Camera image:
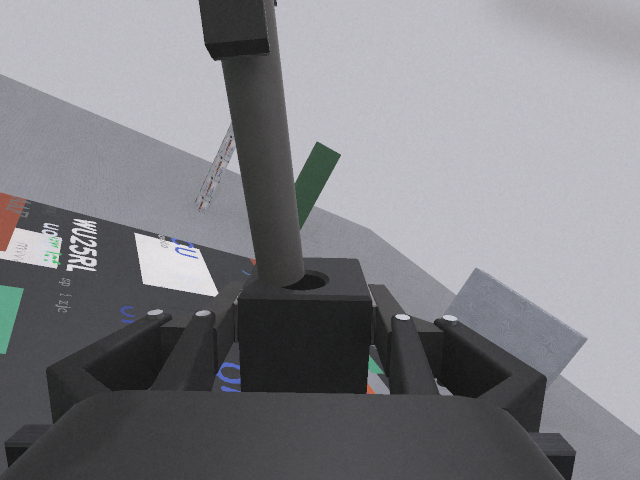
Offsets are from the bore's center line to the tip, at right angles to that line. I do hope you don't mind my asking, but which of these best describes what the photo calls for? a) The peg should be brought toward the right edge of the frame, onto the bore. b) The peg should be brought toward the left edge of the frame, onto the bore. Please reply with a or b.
a
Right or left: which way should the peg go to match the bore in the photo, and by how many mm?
Right, 8 mm
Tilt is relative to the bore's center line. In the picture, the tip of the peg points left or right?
right
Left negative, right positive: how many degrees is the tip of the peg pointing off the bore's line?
7°
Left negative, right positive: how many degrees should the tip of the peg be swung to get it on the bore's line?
-7°
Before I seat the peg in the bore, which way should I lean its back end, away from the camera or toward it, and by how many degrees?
Away from the camera, by 9 degrees.
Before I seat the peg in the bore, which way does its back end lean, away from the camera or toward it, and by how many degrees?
Toward the camera, by 9 degrees.
